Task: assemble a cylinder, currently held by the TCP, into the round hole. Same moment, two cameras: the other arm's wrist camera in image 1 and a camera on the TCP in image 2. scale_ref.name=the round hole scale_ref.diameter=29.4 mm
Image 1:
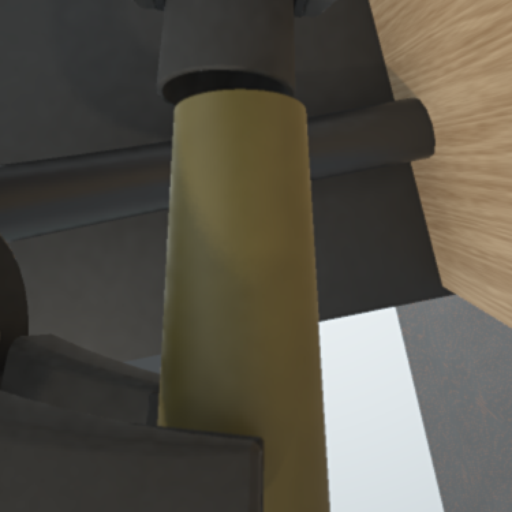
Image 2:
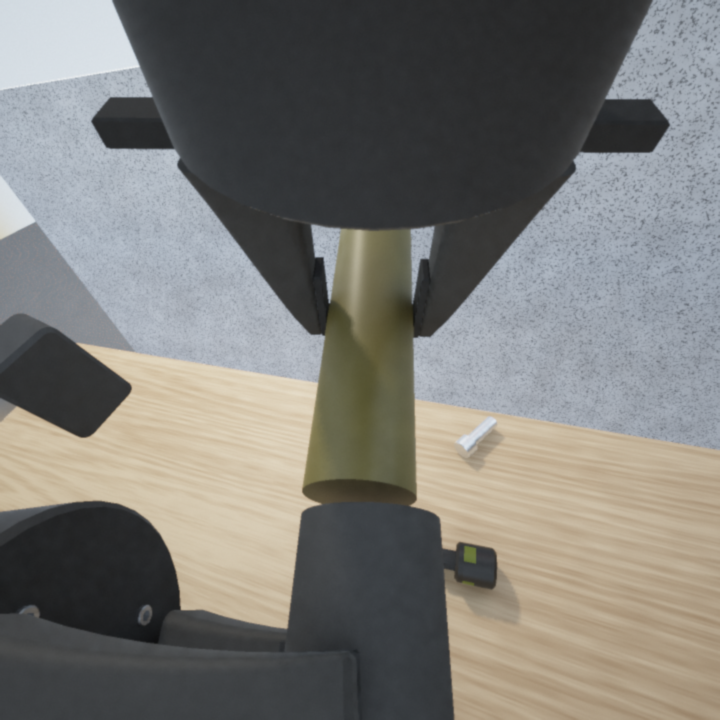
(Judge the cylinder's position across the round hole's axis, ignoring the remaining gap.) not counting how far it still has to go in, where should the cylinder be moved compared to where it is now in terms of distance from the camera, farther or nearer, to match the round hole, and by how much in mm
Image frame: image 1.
farther, 3.6 mm
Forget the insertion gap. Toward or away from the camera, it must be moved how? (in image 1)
Away from the camera
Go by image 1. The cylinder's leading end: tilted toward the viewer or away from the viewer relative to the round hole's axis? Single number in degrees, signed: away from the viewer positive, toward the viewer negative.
-1
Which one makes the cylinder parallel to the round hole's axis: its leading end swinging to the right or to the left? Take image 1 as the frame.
right
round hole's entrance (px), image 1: [225, 95]
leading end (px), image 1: [240, 113]
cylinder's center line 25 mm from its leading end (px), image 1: [240, 233]
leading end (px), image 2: [359, 496]
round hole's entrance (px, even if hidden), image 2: [370, 517]
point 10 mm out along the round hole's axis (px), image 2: [371, 474]
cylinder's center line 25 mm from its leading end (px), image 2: [364, 407]
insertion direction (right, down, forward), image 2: [-0.04, 0.84, -0.54]
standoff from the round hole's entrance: 5.4 mm
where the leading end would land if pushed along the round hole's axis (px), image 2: [358, 519]
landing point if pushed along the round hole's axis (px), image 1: [240, 90]
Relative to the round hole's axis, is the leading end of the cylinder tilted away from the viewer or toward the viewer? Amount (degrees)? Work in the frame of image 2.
toward, 2°
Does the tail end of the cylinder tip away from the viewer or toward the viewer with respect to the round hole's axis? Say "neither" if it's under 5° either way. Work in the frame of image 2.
neither
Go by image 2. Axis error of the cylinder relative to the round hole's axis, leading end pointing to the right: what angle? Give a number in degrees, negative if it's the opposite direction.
-1
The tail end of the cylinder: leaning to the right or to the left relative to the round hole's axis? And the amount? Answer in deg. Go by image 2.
right, 1°
